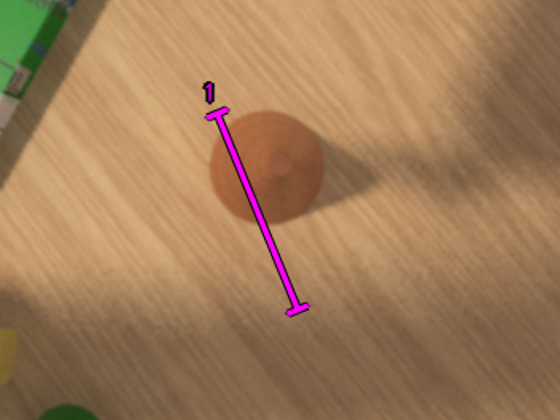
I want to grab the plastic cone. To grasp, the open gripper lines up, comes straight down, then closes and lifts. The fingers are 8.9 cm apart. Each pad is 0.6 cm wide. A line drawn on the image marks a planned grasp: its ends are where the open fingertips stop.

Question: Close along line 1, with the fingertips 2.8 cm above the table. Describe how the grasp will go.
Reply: A finger catches its edge, and pushes it aside.
